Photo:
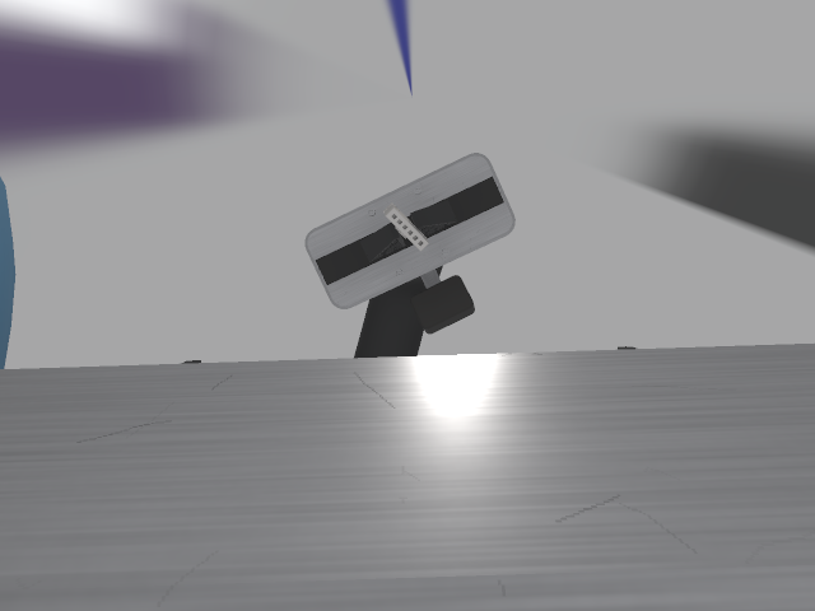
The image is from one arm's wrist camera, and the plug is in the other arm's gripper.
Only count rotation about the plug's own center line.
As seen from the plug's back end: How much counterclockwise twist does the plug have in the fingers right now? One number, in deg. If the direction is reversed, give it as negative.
-19
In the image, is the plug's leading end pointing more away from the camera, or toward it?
Toward
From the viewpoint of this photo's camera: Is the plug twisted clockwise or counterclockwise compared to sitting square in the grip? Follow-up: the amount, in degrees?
Counterclockwise, 19°
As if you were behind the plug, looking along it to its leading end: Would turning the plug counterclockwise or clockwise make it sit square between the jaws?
Counterclockwise
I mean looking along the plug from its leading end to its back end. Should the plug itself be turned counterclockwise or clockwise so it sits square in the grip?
Clockwise
